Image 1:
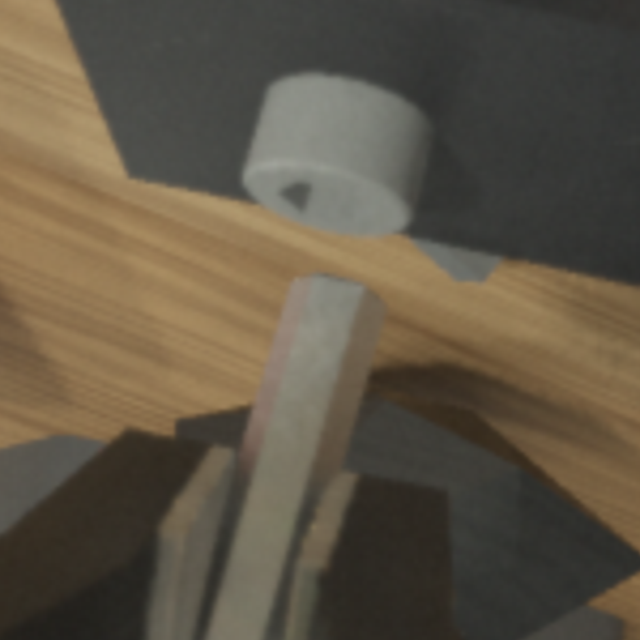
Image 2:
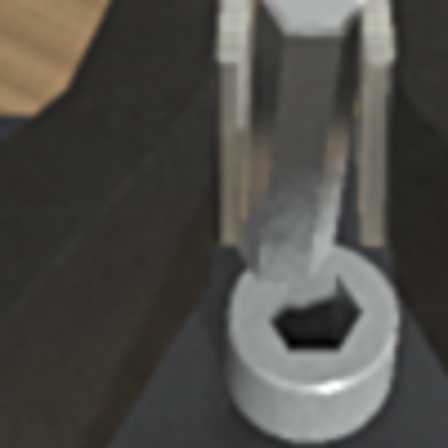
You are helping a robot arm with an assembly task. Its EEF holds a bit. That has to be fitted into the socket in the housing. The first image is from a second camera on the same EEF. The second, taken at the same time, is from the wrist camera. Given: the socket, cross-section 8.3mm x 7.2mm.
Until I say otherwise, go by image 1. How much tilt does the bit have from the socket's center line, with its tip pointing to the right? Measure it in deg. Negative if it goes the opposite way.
2.0
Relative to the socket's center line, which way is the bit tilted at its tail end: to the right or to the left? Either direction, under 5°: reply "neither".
neither
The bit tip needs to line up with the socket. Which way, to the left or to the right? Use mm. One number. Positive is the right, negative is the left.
-3
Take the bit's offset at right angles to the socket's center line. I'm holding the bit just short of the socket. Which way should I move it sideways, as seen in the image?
Left.
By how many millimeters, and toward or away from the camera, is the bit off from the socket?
2 mm away from the camera.
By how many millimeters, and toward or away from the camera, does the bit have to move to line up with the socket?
2 mm toward the camera.
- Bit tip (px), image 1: x=341, y=289
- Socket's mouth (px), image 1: x=326, y=203
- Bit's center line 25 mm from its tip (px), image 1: x=254, y=587
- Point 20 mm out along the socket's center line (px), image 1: x=264, y=438
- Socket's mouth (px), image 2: x=312, y=311
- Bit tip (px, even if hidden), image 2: x=282, y=248
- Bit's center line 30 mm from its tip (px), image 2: x=313, y=6
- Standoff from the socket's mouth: 6 mm
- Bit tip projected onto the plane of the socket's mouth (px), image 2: x=279, y=291
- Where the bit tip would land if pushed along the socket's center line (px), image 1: x=359, y=218
